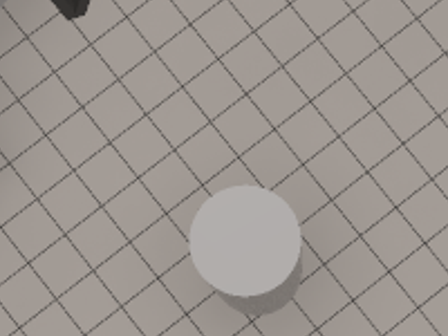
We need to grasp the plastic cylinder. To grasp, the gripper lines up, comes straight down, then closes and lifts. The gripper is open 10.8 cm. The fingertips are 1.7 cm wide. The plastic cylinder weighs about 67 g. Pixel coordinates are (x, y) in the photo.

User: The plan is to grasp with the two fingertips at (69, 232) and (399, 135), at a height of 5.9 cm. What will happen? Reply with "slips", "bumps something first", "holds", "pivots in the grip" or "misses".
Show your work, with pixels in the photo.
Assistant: Way in: clear.
The fingers overlap it by 3.3 cm from their tips.
They meet a corner or a slope.
That's too steep for friction to hold.
Answer: slips
